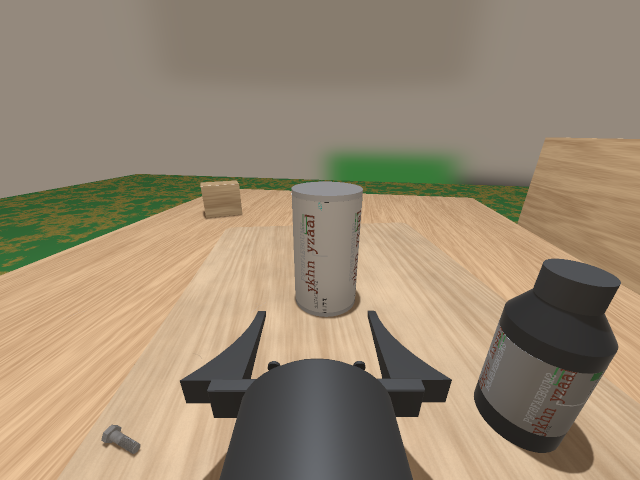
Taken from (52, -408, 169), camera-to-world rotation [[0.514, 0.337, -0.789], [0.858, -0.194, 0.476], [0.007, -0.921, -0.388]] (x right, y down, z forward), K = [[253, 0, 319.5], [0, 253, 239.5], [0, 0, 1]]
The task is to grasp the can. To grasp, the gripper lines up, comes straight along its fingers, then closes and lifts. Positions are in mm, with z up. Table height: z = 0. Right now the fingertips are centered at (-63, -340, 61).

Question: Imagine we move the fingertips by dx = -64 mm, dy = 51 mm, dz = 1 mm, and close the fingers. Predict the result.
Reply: It slips out as the fingers close.

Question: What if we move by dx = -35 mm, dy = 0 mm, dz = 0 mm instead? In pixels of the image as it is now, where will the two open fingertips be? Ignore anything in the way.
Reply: (250, 286) and (336, 286)
